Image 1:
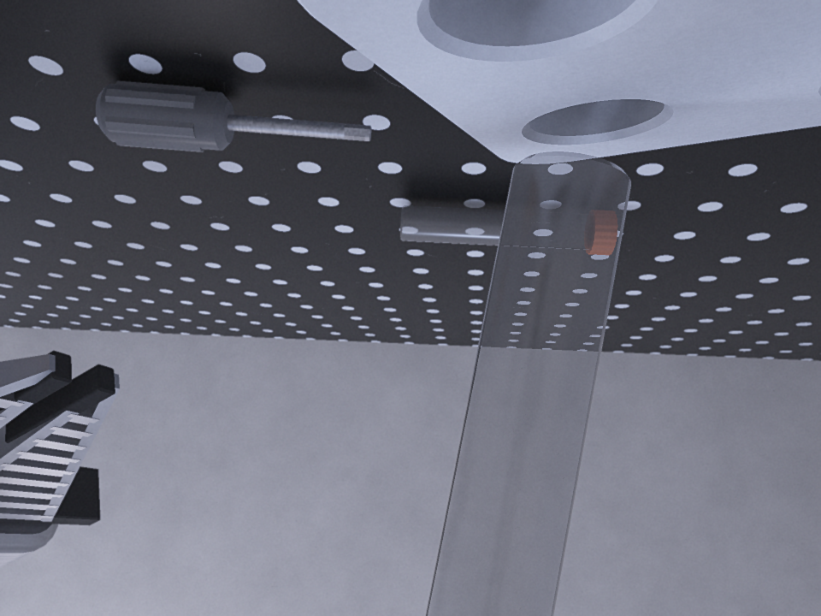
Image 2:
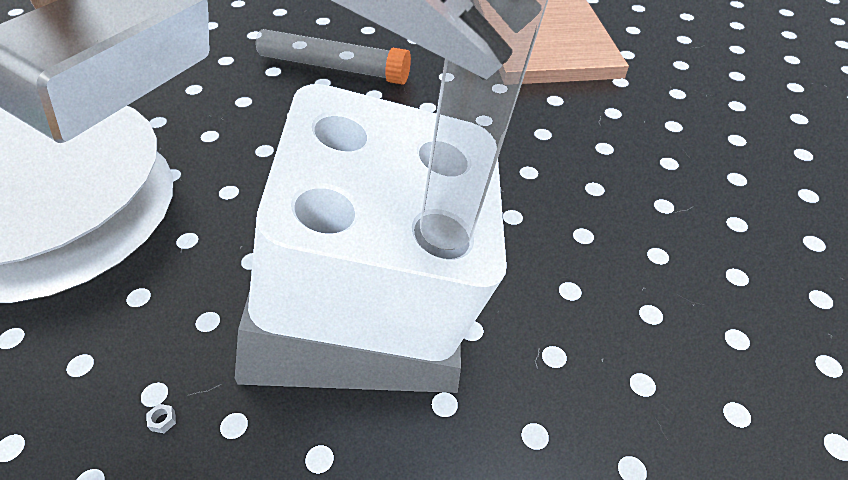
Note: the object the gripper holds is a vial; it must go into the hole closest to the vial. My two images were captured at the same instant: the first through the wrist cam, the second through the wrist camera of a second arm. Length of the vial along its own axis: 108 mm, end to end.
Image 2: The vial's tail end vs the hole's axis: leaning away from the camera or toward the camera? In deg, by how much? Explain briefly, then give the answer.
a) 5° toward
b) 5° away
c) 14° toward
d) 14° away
Tip at [446, 227]
50 mm back along its center line: [470, 127]
If it were straight, that would be at [503, 107]
The difference has a component of 25.5 px toward the camera
At about 2.14 px/mm, that's 25.5 / 2.14 = 11.9 mm
Its tail end leans asin(11.9 / 50) = 14° that way, so its tip points away from the camera
=> c

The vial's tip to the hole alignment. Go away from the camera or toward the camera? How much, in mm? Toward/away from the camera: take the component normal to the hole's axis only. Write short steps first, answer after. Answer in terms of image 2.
Image 2: tip at [446, 227], hole at [443, 233]
Image 1: tip at [571, 172], hole at [594, 124]
Let g be the gap along the axis, d the offset away from image 2's camera, and s the offset to the right in image 2
s ≈ 0.2 mm
In image 2 it looks 2.3 mm out along the axis: 0.7 g + 0.71 d = 2.3
In image 1 it looks -3.8 mm across the axis (right is positive): 0.98 d - 0.19 s = -3.8
Solving: g = 7.2 mm, d = -3.8 mm
=> away, 3.8 mm

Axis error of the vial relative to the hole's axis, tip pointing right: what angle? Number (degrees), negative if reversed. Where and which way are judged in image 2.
6

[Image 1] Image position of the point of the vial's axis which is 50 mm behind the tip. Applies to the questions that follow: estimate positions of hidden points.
[511, 489]

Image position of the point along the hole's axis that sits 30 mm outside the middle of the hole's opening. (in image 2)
[472, 171]

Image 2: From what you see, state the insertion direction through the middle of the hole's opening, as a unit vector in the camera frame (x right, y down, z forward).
[-0.28, 0.63, 0.73]

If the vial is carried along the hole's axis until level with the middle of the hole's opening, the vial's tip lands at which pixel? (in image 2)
[440, 241]

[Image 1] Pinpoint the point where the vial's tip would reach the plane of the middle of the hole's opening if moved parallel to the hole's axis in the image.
[569, 127]

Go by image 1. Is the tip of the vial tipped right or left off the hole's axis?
right

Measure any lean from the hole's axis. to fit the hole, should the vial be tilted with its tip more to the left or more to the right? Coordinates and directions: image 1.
left
